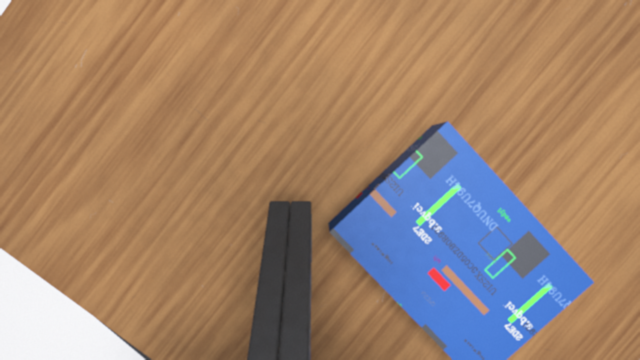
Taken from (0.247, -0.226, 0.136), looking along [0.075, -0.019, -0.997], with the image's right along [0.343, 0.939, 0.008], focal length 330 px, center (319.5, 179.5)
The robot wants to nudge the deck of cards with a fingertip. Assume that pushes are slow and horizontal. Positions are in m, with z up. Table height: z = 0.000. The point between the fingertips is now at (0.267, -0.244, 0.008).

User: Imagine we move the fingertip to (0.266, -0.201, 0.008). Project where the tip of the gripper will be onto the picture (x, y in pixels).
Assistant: (391, 177)

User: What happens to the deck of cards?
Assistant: It slides, and turns clockwise by about 20° (seen from above).

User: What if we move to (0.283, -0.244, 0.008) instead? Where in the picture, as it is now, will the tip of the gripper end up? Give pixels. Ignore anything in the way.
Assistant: (304, 255)

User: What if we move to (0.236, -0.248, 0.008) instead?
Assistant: (253, 146)

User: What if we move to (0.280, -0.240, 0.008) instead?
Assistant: (310, 244)
